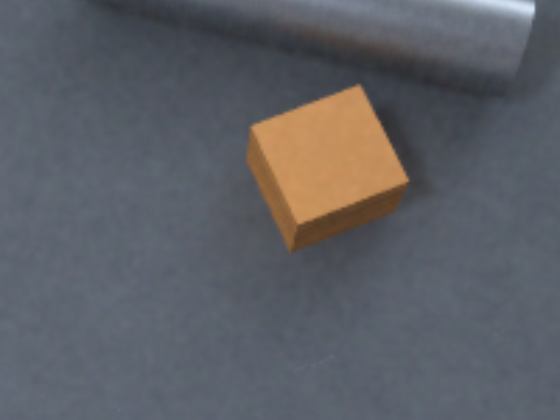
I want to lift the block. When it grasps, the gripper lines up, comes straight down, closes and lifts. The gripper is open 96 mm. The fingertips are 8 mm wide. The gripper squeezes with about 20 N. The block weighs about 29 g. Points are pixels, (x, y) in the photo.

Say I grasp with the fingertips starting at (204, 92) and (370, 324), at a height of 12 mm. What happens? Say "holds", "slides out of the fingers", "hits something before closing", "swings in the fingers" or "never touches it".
holds
